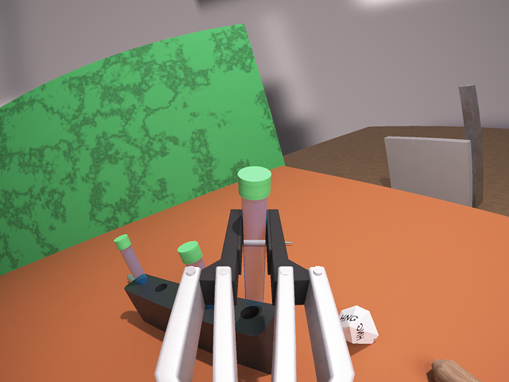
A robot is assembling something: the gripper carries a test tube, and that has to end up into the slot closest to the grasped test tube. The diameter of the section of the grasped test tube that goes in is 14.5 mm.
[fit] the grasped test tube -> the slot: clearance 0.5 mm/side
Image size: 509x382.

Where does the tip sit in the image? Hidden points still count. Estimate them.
(254, 299)

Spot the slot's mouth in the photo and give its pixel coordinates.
(249, 312)

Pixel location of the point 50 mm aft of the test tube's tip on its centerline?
(254, 253)

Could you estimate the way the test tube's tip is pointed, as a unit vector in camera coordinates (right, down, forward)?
[0.00, 0.86, 0.51]

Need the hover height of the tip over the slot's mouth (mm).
11.4 mm

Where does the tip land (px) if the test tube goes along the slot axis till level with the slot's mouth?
(258, 309)

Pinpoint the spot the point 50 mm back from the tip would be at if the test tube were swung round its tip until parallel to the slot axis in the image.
(234, 245)

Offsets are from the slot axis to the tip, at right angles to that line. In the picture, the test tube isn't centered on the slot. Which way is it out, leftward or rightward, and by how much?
Rightward, 7.3 mm

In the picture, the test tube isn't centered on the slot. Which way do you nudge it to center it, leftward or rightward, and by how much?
Leftward, 7.3 mm

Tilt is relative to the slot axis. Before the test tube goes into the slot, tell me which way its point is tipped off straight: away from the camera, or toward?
Away

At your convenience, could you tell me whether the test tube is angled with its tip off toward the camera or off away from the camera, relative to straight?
Away
